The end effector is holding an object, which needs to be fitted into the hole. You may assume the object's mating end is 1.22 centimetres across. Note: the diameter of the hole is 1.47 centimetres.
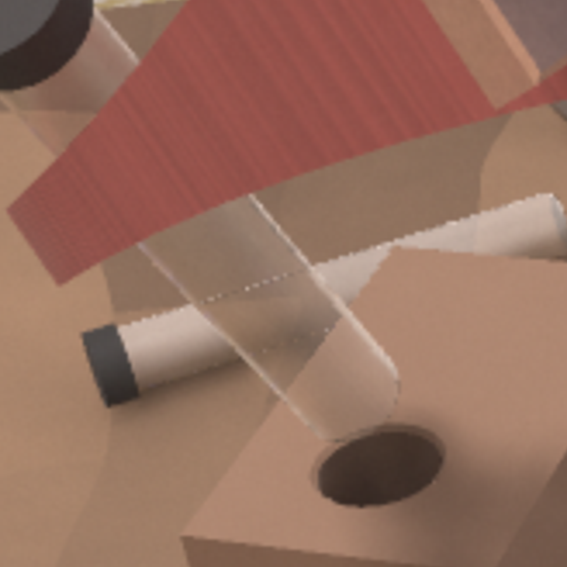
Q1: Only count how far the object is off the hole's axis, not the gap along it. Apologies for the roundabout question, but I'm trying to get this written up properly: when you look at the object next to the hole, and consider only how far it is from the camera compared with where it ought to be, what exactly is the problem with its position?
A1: It's too far from the camera
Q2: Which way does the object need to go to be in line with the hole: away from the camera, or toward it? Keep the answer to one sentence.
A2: It needs to go toward the camera.
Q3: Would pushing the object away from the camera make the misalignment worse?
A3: Yes
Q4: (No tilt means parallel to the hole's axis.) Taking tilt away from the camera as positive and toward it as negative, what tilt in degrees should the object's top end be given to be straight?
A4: +27°
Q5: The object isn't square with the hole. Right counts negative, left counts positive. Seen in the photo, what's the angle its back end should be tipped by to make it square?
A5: -15°
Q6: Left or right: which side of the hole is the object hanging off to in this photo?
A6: left
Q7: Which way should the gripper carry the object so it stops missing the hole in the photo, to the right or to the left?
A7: It should carry it to the right.
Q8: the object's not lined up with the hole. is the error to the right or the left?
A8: to the left
